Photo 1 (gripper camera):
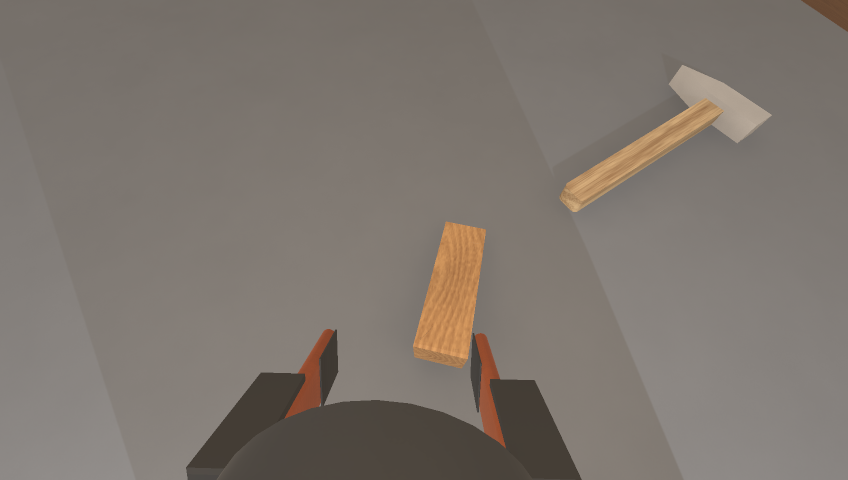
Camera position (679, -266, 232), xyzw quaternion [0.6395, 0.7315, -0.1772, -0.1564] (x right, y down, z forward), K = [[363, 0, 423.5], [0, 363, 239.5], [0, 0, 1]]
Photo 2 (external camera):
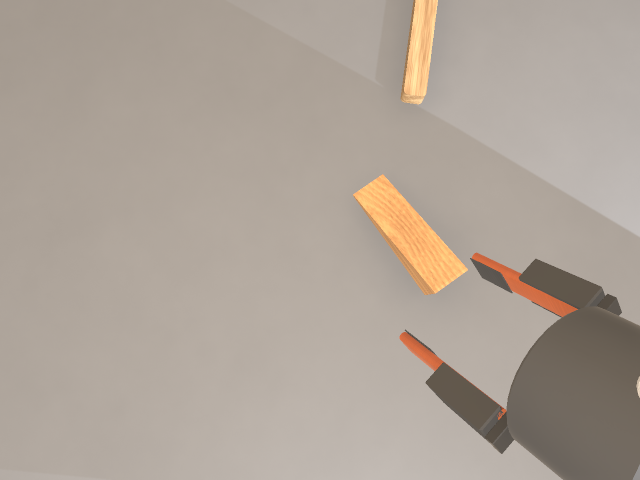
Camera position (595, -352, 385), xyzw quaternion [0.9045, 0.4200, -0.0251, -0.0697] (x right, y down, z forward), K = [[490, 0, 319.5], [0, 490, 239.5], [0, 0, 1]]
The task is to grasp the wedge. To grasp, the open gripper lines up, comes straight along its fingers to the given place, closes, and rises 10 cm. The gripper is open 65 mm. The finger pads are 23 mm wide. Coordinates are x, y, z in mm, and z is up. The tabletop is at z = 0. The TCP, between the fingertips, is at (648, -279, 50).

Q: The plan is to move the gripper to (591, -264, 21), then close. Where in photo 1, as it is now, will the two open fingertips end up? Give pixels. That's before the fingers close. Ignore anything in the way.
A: (392, 270) and (496, 273)

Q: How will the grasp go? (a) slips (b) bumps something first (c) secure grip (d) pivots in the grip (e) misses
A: c

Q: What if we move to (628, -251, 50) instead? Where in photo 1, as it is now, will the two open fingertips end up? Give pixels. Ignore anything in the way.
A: (402, 317) and (530, 321)

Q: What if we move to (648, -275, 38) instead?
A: (349, 357) and (475, 361)
